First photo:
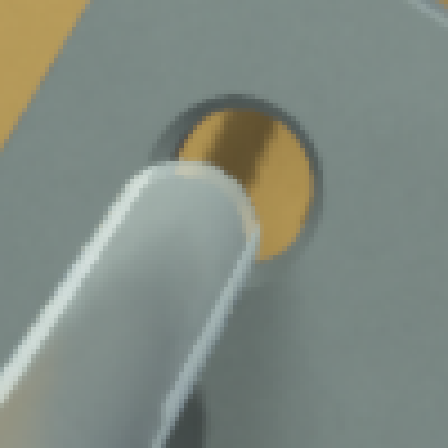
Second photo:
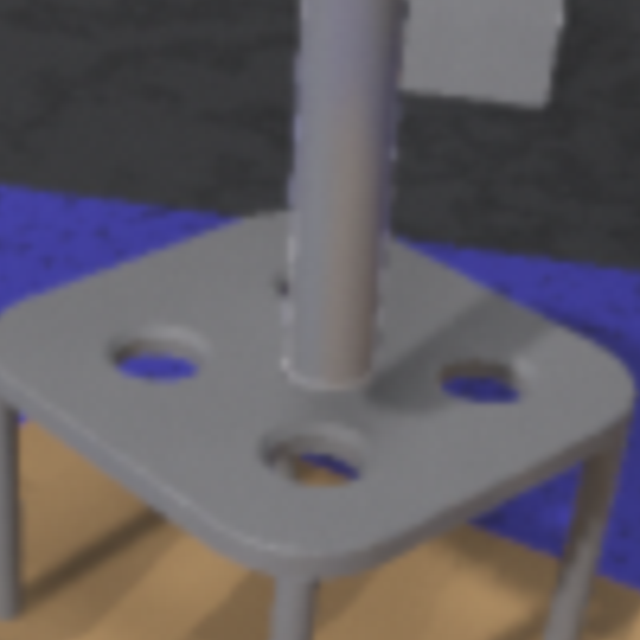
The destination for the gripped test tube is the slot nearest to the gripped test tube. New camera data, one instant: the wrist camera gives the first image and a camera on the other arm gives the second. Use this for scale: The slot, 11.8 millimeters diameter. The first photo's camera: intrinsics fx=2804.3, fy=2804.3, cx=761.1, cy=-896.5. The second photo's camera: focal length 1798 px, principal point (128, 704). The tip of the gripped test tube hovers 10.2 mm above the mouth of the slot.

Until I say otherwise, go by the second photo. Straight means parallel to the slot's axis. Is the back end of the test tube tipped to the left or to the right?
left
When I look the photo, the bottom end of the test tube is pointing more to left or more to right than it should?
right
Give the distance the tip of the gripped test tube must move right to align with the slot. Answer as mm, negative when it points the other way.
-0.6
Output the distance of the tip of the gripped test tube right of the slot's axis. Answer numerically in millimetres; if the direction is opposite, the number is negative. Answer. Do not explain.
+0.6
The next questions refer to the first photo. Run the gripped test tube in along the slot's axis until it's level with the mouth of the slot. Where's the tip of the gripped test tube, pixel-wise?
(227, 204)
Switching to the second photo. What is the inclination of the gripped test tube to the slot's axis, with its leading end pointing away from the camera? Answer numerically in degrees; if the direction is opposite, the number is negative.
-11
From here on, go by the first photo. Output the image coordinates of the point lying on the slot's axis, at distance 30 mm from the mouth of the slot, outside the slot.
(102, 276)
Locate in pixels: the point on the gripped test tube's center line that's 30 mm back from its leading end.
(77, 418)
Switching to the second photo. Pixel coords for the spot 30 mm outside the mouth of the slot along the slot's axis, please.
(340, 223)
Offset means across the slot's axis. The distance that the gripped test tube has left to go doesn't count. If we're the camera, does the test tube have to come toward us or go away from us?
toward us
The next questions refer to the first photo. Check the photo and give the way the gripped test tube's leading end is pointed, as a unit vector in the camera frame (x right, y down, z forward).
[0.02, 0.01, 1.00]
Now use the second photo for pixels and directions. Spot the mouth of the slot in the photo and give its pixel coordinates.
(316, 452)
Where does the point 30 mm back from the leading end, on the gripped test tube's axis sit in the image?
(347, 115)
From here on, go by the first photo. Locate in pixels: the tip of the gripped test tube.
(186, 231)
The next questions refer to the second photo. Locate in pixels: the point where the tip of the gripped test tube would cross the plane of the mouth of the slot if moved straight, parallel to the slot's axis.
(322, 449)
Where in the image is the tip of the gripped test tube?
(329, 376)
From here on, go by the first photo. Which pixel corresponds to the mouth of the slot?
(233, 191)
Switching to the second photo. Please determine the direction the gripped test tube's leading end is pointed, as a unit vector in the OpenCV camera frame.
[-0.01, 0.87, 0.50]
